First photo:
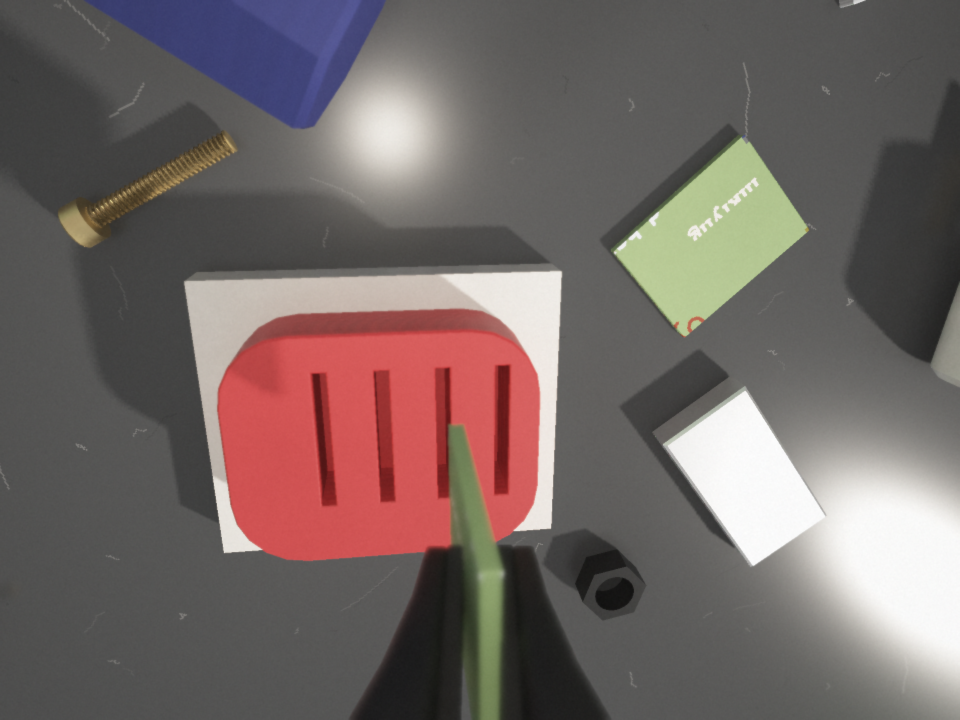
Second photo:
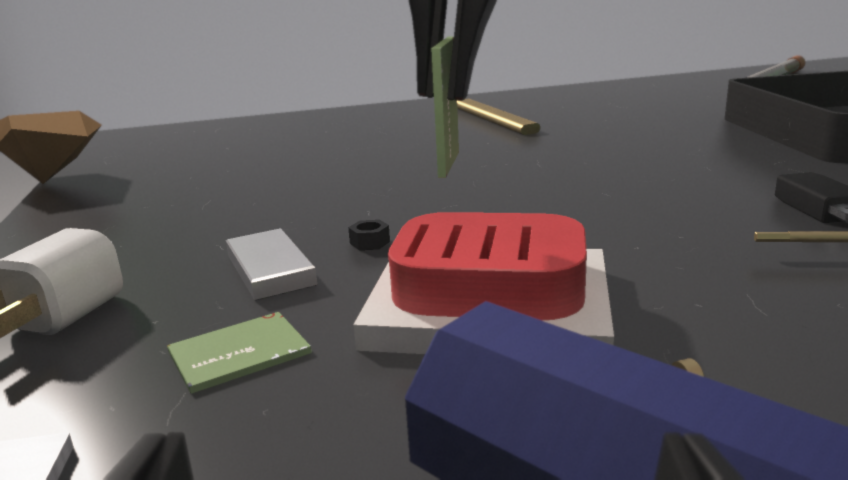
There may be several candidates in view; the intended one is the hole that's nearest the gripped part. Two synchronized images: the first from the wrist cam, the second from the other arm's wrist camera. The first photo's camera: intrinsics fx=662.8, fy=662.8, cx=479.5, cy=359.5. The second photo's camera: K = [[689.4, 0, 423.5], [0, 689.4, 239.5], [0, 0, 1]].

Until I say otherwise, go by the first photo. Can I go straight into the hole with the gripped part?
Yes. It's lined up and straight, so guide it straight in.
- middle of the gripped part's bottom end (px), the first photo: (457, 502)
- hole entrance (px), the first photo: (443, 435)
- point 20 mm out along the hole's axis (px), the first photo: (454, 495)
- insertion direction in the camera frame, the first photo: [-0.13, -0.32, 0.94]
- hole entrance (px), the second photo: (452, 240)
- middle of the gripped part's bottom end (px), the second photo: (449, 165)
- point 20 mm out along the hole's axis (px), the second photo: (450, 171)
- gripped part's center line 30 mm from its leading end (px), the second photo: (444, 49)
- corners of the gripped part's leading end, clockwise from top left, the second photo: (451, 153), (459, 153), (446, 178), (437, 178)
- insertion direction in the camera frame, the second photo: [0.05, 0.93, 0.38]
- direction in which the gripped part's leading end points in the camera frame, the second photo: [0.05, 0.93, 0.38]
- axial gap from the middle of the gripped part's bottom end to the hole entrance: 21.8 mm
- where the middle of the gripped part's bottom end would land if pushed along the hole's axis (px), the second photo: (452, 240)
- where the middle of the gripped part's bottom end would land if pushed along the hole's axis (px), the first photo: (444, 435)
